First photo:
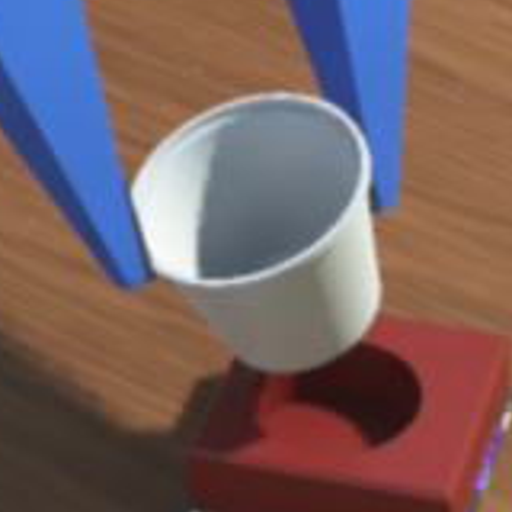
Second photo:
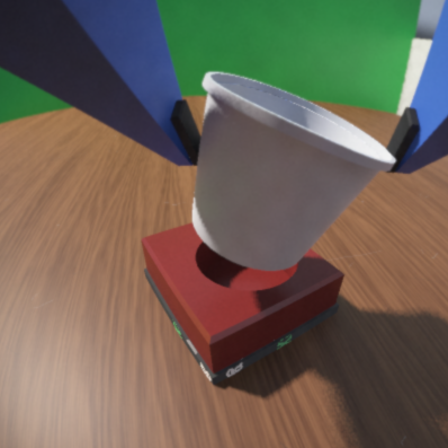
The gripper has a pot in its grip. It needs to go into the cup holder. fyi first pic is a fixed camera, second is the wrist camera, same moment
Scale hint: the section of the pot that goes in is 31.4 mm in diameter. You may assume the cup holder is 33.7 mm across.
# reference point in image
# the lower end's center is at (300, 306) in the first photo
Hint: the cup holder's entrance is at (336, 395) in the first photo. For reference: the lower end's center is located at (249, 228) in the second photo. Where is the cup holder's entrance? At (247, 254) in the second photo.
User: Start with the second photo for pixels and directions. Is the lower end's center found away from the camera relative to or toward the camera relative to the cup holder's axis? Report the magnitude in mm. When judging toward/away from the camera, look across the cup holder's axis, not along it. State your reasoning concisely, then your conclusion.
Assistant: The second photo: lower end at (249, 228), cup holder at (247, 254)
The first photo: lower end at (300, 306), cup holder at (336, 395)
Let g be the gap along the axis, d the offset away from the second photo's camera, and s the offset to the right in the second photo
s ≈ 0.3 mm
In the second photo it looks 6.9 mm out along the axis: 0.8 g + 0.6 d = 6.9
In the first photo it looks 17.3 mm out along the axis: 0.75 g - 0.53 d - 0.39 s = 17.3
Solving: g = 16.1 mm, d = -10.0 mm
Final answer: Toward, 10.0 mm
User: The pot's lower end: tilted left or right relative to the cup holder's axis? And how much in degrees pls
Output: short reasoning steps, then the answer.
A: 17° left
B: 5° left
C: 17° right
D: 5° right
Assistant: Lower end at (249, 228)
30 mm back along its center line: (297, 125)
If it were straight, that would be at (258, 115)
The difference has a component of 39.4 px right
At about 4.48 px/mm, that's 39.4 / 4.48 = 8.8 mm
Its rear end leans asin(8.8 / 30) = 17° that way, so its lower end points left
Final answer: A
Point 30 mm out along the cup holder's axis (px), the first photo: (331, 274)
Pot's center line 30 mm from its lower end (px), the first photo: (252, 201)
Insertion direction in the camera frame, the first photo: [0.02, 0.71, 0.70]
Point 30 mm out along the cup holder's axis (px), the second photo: (252, 166)
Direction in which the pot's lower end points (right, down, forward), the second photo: [-0.42, 0.74, 0.53]
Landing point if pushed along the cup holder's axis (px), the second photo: (247, 274)
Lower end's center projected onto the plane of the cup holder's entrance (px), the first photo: (304, 370)
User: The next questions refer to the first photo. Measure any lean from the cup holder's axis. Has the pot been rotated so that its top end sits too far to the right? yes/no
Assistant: no
